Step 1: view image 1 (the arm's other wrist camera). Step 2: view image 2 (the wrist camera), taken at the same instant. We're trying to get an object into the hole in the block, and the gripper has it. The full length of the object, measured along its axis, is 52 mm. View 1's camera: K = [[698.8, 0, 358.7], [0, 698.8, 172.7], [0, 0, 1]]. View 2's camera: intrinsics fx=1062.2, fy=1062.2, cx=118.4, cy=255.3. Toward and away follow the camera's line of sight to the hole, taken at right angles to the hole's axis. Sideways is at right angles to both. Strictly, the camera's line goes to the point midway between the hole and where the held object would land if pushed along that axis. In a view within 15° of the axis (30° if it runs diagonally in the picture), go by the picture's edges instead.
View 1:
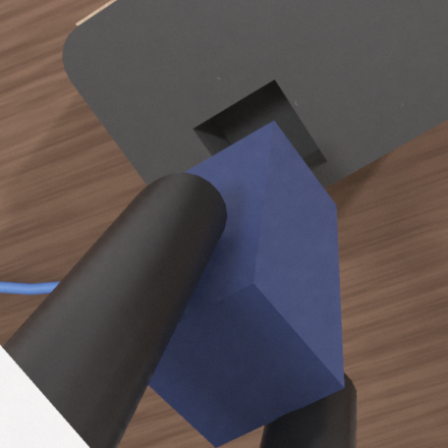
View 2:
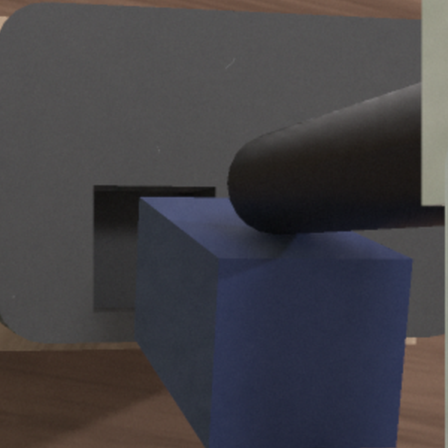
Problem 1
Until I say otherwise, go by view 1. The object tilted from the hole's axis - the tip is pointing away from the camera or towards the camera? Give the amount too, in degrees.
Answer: 8° towards

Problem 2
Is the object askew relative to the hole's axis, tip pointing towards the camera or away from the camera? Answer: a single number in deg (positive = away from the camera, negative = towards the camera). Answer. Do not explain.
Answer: -8

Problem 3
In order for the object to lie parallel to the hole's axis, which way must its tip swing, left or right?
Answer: Right

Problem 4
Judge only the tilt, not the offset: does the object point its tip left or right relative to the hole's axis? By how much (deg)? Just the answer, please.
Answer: 8° left
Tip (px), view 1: (258, 190)
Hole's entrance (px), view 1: (260, 145)
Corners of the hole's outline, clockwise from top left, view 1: (192, 128), (274, 79), (327, 161), (247, 207)
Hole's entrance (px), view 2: (155, 248)
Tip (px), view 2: (206, 268)
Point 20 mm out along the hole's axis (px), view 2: (182, 248)
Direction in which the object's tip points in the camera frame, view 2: [-0.16, -0.19, 0.97]
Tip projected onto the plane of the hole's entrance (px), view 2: (167, 266)
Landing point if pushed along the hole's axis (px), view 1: (275, 152)
